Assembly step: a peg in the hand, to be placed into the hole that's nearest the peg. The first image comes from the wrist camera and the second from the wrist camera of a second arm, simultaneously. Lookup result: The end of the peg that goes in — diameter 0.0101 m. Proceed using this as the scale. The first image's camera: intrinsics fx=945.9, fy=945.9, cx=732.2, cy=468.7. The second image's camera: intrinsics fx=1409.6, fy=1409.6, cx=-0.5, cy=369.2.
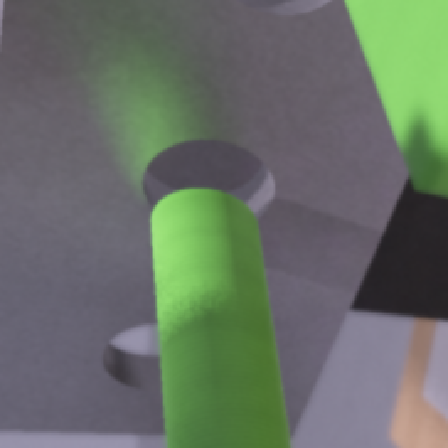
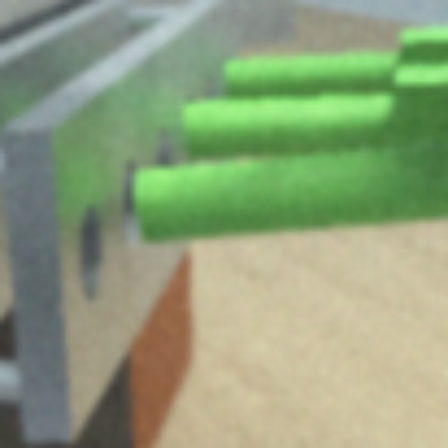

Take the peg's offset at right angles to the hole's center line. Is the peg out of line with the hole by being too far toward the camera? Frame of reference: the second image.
Yes
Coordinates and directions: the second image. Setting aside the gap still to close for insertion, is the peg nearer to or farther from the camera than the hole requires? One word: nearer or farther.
nearer
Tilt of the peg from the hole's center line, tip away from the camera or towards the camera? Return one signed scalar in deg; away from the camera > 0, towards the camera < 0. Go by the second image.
1
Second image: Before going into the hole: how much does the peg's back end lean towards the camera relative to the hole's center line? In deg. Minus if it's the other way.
1
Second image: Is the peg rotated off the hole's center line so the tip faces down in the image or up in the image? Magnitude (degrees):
Down, 4 degrees
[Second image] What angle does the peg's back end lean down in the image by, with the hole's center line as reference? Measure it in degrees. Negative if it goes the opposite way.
-4
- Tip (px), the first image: x=206, y=226
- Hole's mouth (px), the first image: x=210, y=187
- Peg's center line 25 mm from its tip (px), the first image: x=225, y=405
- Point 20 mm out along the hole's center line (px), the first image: x=242, y=326
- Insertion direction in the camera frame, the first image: [-0.40, -0.81, 0.44]
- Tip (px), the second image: x=143, y=208
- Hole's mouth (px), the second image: x=132, y=203
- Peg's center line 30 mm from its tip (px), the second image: x=361, y=189
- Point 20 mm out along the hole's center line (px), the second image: x=272, y=200
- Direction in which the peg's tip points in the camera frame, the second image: [-0.95, 0.05, 0.31]
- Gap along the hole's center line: 0.23 cm
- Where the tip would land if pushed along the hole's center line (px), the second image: x=127, y=208
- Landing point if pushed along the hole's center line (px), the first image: x=203, y=211
